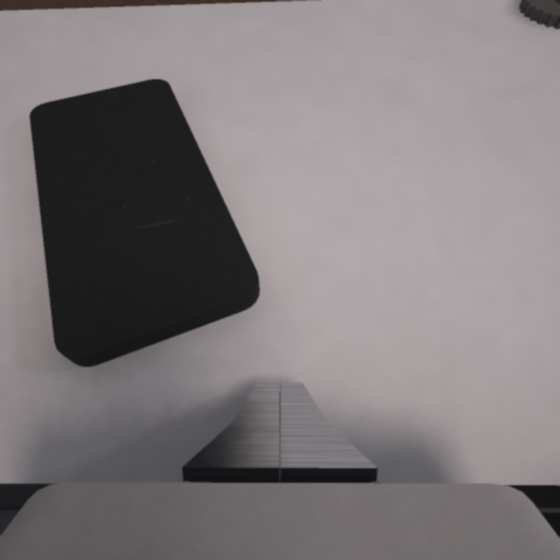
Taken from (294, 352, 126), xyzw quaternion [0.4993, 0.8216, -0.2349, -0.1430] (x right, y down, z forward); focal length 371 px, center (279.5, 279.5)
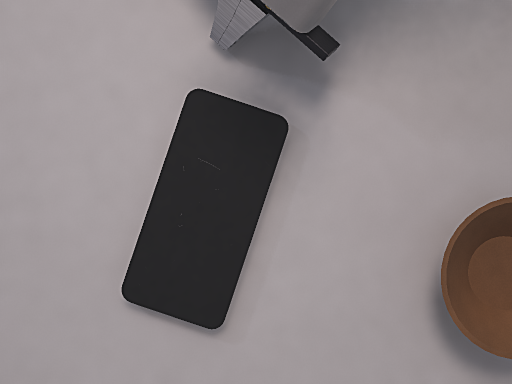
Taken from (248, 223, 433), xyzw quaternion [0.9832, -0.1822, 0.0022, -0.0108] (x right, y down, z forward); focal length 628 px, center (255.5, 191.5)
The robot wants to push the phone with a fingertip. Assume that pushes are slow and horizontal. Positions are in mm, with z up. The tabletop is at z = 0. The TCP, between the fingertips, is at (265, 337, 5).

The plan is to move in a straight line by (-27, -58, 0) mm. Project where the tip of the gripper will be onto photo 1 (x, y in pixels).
(181, 263)

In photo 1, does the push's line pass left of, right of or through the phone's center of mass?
Through it

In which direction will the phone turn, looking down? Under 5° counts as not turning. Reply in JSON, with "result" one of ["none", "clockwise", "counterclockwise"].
{"result": "none"}

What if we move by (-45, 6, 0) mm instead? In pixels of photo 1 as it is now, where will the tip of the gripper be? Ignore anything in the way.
(348, 293)

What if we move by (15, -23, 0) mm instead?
(194, 402)
